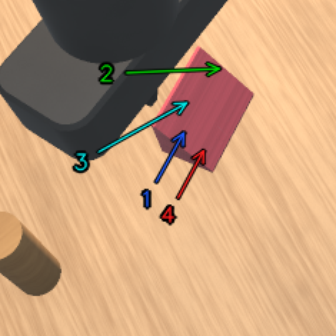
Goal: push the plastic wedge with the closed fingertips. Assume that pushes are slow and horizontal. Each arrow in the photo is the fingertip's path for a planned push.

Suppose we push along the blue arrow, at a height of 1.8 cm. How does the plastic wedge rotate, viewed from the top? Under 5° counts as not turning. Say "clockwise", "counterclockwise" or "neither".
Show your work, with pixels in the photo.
The push goes from [156, 181] to [183, 133].
In the photo, it goes mostly up.
The center of mass is at [199, 110].
The push's line passes through the center of mass.
Pushing up, through the center of mass, slides it with almost no turn.
Answer: neither
